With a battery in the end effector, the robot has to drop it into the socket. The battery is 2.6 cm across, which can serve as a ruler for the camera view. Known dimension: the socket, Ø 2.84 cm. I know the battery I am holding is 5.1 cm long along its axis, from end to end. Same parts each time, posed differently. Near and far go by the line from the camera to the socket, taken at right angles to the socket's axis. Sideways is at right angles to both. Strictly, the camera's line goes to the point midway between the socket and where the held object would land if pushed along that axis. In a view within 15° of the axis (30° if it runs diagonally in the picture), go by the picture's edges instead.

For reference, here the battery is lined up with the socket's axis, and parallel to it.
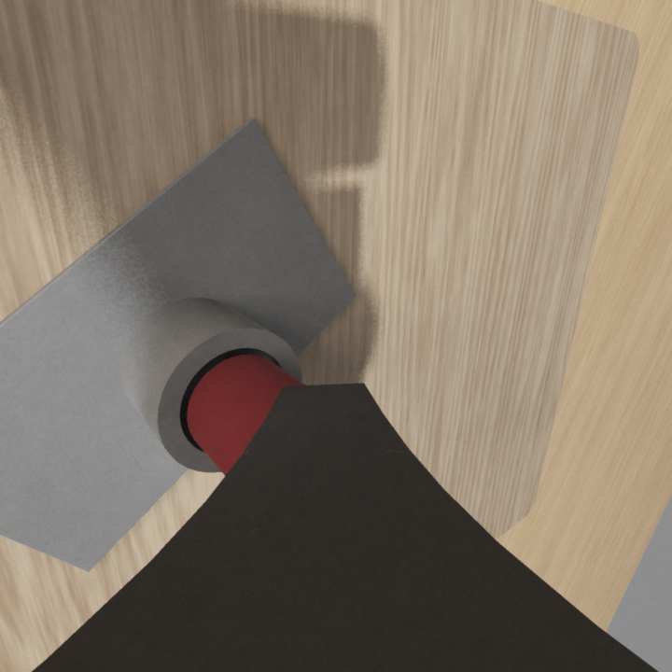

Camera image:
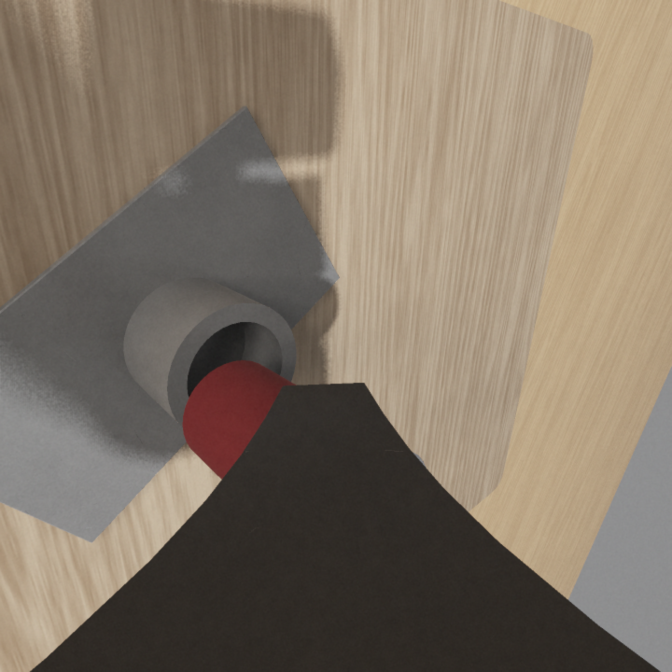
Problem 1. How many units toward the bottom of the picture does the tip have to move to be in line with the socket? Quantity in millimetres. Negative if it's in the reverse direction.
-8.1
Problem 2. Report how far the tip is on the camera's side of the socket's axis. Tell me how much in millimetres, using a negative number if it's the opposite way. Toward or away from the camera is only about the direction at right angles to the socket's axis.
2.0
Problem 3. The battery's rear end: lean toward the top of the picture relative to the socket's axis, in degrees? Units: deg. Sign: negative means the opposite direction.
1
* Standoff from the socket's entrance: 9.8 mm

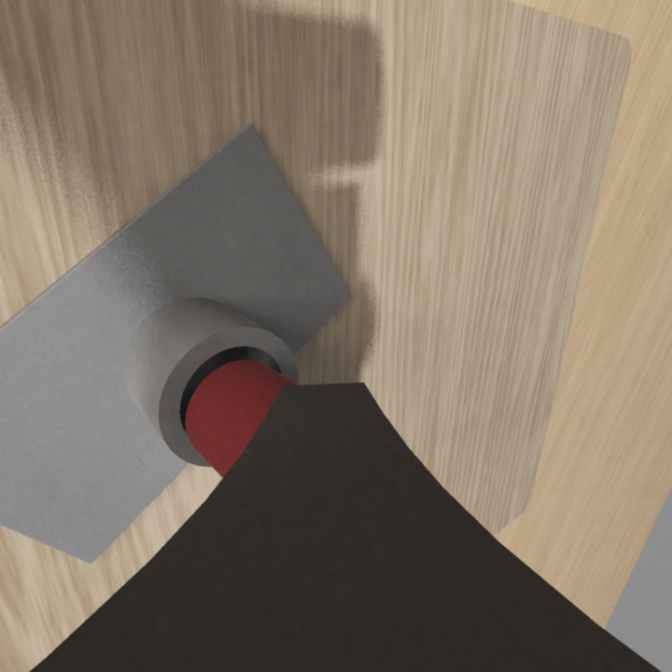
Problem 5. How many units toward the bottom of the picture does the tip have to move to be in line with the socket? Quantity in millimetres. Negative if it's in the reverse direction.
-1.7
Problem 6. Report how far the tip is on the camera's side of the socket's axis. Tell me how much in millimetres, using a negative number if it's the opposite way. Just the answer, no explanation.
1.1
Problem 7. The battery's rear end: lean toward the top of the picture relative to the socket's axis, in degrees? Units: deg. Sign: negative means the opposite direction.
2
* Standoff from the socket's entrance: 4.7 mm

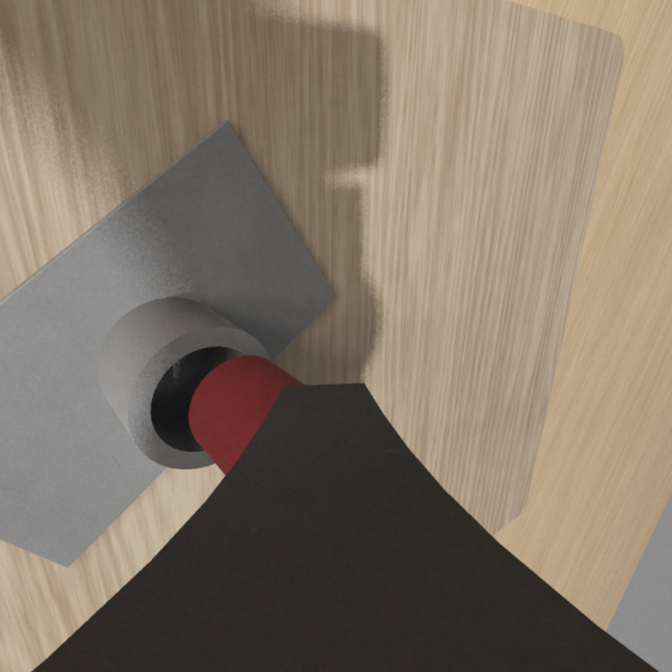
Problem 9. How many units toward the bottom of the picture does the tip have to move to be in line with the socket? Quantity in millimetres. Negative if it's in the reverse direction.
4.3
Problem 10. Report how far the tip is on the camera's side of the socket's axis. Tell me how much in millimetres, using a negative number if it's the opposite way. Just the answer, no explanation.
-2.7
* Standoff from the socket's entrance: 6.6 mm

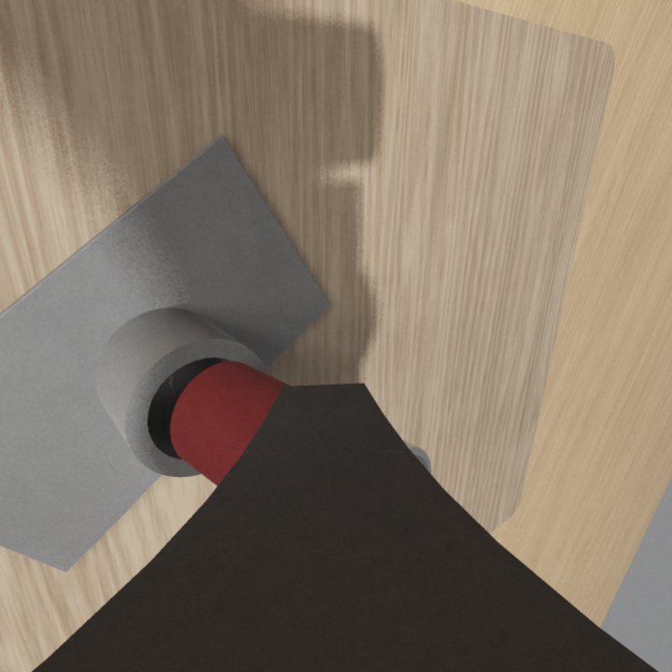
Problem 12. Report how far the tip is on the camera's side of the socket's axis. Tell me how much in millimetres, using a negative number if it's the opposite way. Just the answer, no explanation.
3.7
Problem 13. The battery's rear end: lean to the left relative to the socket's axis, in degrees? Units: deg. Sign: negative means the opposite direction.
-9
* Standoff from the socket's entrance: 10.3 mm

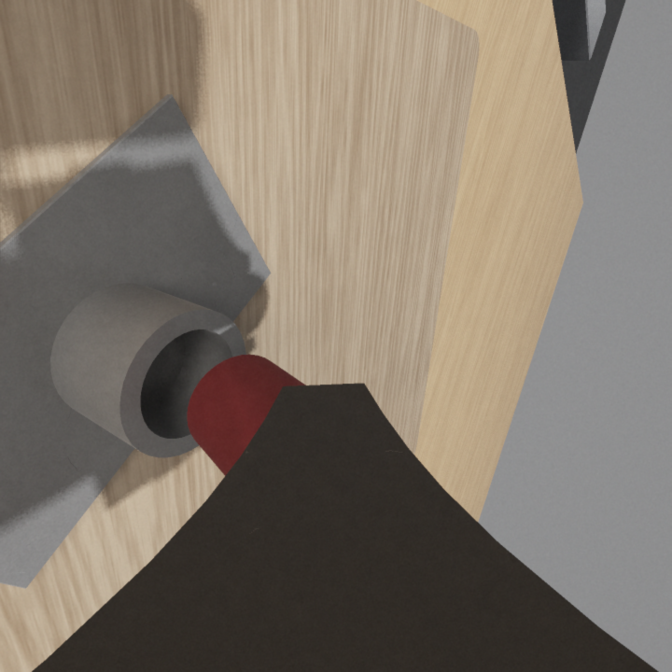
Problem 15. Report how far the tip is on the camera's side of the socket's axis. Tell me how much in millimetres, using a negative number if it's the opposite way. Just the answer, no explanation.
-4.6
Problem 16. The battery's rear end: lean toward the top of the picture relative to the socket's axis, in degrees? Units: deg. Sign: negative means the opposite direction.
-10
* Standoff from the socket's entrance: 12.1 mm
